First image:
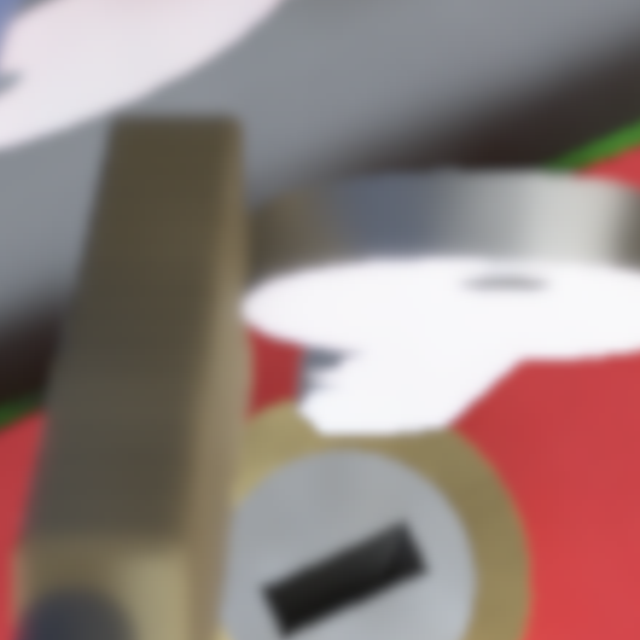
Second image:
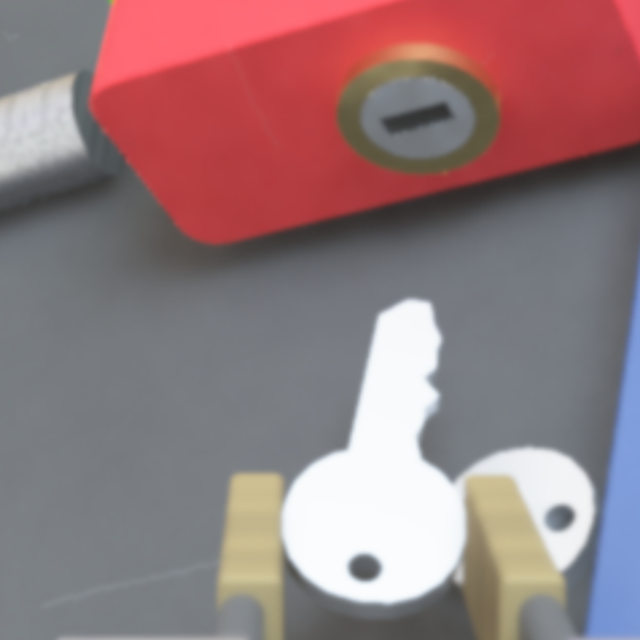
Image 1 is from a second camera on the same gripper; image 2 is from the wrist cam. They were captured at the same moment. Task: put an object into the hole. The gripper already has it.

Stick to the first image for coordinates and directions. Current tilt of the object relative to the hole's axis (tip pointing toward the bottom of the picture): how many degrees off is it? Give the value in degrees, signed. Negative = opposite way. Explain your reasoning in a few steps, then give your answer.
Tip at [346, 404]
30 mm back along its center line: [466, 280]
If it were straight, that would be at [393, 243]
The difference has a component of 34.3 px toward the bottom of the picture
At about 23.43 px/mm, that's 34.3 / 23.43 = 1.5 mm
Its back end leans asin(1.5 / 30) = 3° that way, so its tip points toward the top of the picture
=> -3

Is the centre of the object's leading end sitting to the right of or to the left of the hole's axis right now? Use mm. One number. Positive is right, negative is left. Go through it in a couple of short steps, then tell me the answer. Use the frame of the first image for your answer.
Tip at [346, 404], hole at [344, 580]
Gap along the axis ≈ 28.3 mm
Pushed straight in, it lands at [314, 518]
Its miss has a component of 31.4 px left
Scale that way ≈ 17.93 px/mm
Offset = 31.4 / 17.93 = 1.8 mm
=> -1.8

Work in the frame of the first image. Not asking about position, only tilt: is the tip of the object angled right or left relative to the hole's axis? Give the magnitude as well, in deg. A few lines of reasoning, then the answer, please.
Tip at [346, 404]
30 mm back along its center line: [466, 280]
If it were straight, that would be at [393, 243]
The difference has a component of 74.3 px right
At about 23.9 px/mm, that's 74.3 / 23.9 = 3.1 mm
Its back end leans asin(3.1 / 30) = 6° that way, so its tip points left
=> left, 6°

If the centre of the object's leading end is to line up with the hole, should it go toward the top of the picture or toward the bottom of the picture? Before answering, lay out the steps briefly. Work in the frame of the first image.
Tip at [346, 404], hole at [344, 580]
Gap along the axis ≈ 28.3 mm
Pushed straight in, it lands at [314, 518]
Its miss has a component of 61.1 px toward the top of the picture
Scale that way ≈ 18.09 px/mm
Offset = 61.1 / 18.09 = 3.4 mm
=> down

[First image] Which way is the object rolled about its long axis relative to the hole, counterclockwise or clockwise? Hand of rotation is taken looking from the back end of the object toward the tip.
clockwise

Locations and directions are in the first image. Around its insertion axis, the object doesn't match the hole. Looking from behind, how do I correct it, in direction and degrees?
Counter-clockwise by 26°
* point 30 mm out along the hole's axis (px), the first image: [384, 466]
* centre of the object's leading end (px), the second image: [418, 309]
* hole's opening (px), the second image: [417, 118]
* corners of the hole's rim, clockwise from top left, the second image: [379, 118], [446, 100], [456, 118], [389, 136]
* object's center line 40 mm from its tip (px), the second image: [360, 594]
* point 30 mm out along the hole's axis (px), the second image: [404, 301]
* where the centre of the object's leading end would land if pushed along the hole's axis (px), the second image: [429, 138]

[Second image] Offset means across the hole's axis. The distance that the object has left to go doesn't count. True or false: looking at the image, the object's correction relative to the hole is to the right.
False

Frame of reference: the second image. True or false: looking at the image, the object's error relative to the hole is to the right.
True
